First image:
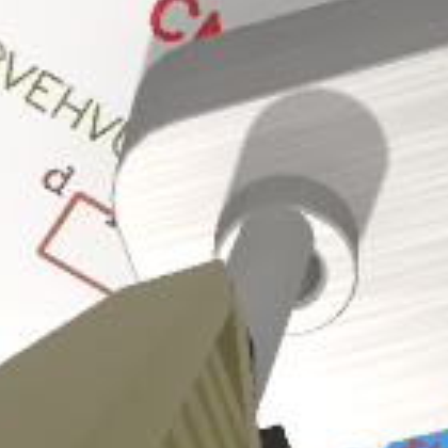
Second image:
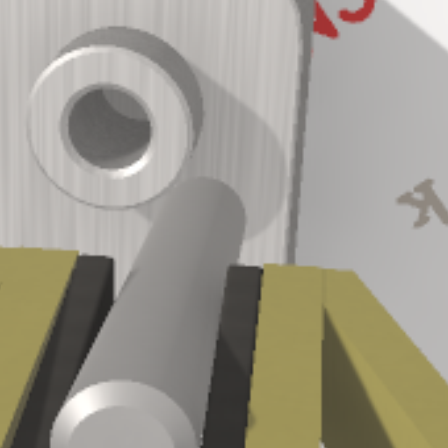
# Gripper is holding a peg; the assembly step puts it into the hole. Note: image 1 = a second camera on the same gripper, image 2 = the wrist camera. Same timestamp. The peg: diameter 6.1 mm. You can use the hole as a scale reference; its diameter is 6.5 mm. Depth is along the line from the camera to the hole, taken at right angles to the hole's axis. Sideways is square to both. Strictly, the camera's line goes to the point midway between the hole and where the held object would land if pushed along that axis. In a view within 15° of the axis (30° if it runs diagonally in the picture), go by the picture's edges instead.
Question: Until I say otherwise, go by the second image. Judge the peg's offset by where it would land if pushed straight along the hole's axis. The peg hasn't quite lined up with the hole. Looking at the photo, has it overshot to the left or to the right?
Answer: It has overshot to the right.
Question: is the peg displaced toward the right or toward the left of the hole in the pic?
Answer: toward the right
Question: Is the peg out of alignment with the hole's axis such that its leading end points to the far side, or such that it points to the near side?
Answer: far side
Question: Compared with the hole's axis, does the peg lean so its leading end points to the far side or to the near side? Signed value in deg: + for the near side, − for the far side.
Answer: -8.4
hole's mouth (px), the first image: (284, 273)
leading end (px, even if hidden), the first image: (279, 233)
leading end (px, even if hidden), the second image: (204, 216)
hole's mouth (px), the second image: (108, 131)
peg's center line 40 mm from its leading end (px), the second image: (141, 399)
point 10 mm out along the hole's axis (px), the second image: (83, 171)
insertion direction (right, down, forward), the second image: [0.03, -0.45, 0.89]
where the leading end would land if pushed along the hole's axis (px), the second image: (220, 171)
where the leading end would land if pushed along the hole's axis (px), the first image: (281, 179)
